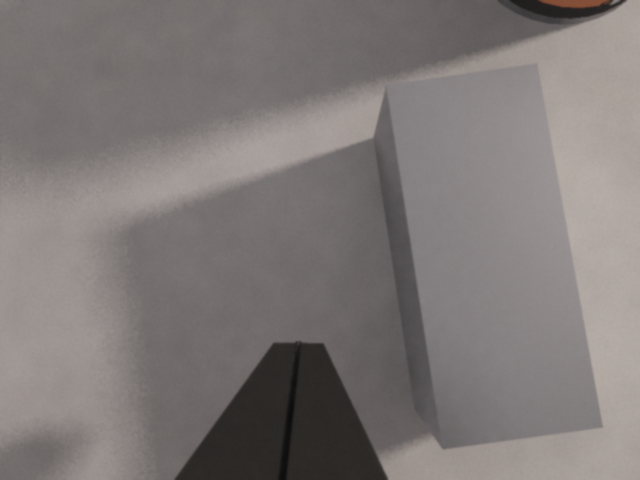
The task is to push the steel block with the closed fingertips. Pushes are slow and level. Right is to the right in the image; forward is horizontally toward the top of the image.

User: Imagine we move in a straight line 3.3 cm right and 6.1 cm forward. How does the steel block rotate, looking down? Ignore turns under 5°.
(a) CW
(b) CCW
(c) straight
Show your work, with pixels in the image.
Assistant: The push goes from [299, 350] to [413, 137].
In the image, it goes mostly up.
The center of mass is at [468, 257]. Projected to the push's height, it's at [485, 252].
The push's line passes left of the center of mass.
Pushing up, left of the center of mass, turns it clockwise.
Answer: a

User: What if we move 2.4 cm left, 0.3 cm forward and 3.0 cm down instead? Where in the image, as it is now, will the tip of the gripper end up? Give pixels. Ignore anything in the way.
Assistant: [234, 333]

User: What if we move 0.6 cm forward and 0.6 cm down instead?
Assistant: [300, 327]

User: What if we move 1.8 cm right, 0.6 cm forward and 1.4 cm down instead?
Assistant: [361, 325]
